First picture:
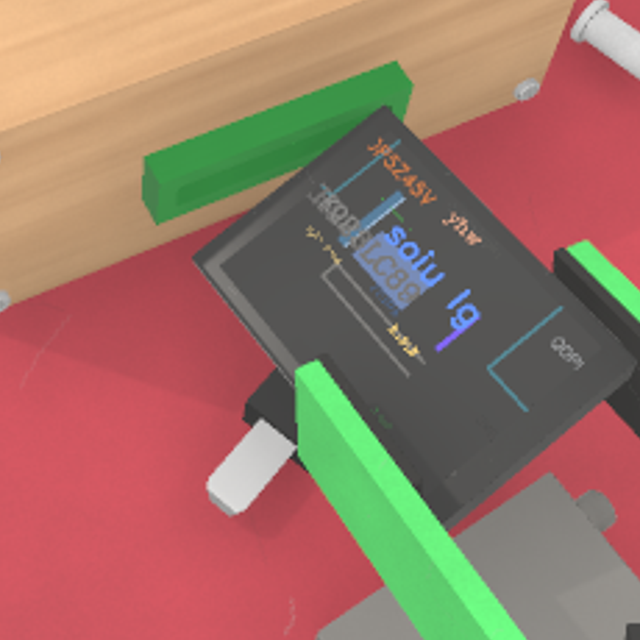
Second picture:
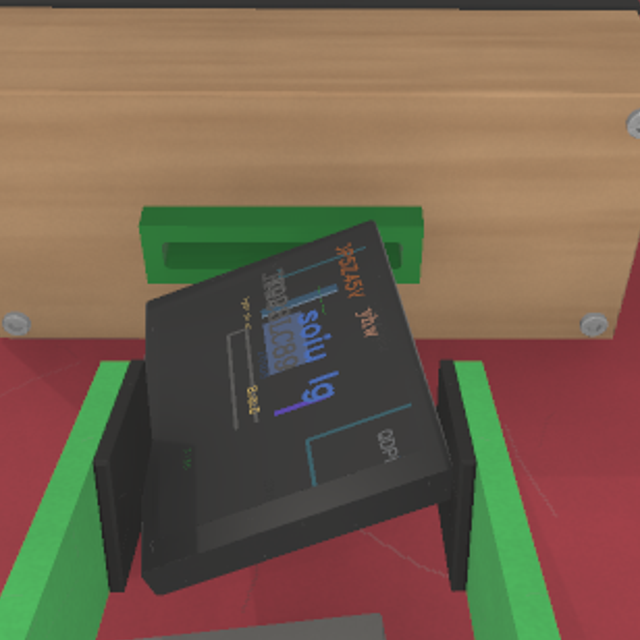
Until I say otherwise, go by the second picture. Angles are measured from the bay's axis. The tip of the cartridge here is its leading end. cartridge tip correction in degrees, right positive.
7
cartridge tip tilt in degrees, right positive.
-7
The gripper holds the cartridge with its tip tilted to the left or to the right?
The tip is tilted to the left.
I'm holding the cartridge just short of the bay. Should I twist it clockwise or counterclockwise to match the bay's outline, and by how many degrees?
Clockwise, 19 degrees.
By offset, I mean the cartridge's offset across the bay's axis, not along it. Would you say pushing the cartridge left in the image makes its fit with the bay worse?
Yes
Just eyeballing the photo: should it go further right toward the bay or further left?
It should go further right.
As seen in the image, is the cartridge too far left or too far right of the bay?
Too far left
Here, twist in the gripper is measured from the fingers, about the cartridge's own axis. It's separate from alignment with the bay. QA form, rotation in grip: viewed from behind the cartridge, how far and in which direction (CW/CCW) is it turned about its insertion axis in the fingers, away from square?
19° CCW
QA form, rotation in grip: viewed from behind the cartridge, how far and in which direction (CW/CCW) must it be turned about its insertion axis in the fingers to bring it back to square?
19° CW
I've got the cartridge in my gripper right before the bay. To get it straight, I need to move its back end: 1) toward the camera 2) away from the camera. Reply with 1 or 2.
2
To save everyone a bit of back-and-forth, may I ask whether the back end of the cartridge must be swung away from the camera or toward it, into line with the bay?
Away
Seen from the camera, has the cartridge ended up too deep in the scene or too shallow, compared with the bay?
Too shallow
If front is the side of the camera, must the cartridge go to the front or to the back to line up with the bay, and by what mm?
To the back, 2 mm.
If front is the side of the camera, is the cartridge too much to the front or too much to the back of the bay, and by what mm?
Too much to the front, 2 mm.
